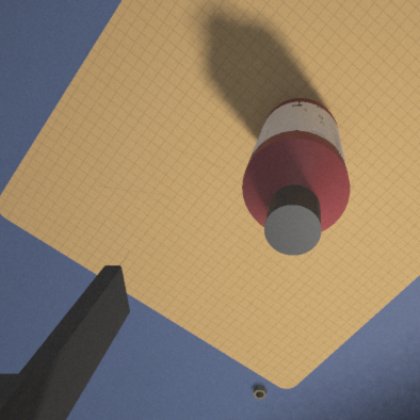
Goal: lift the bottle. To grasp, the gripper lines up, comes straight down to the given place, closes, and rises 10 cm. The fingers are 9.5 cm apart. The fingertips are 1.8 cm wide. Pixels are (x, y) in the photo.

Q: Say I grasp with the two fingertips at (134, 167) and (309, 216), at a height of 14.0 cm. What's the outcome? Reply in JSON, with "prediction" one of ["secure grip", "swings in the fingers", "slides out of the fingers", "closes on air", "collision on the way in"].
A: {"prediction": "collision on the way in"}
